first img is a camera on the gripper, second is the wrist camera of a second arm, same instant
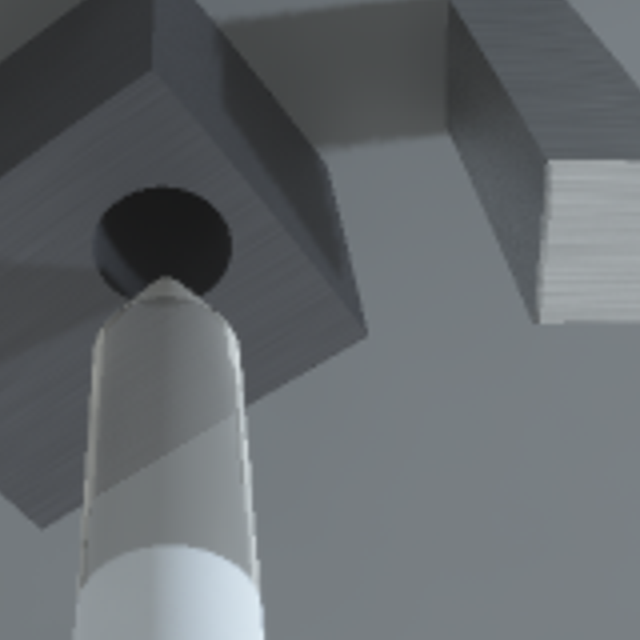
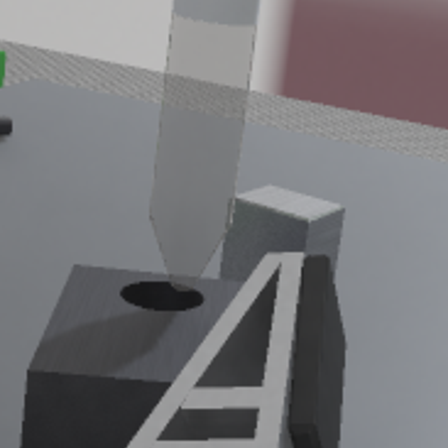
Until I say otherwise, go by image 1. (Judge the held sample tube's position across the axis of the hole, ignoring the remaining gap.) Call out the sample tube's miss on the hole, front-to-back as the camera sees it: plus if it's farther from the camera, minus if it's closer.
+4.6 mm

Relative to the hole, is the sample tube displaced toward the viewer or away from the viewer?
Away from the viewer
